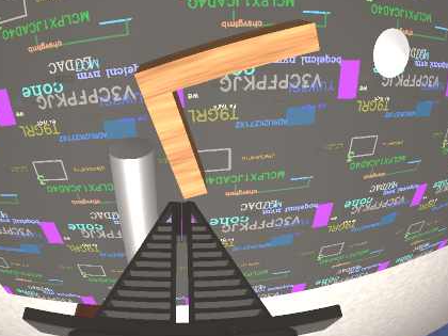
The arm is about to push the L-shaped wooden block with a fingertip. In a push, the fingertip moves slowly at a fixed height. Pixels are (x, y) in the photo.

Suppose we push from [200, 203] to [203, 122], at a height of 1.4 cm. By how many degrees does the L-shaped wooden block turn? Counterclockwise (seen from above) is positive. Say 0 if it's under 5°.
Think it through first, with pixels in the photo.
In the photo, it goes mostly up.
The center of mass is at [206, 92].
The push's line passes through the center of mass.
Pushing up, through the center of mass, slides it with almost no turn.
Answer: 0
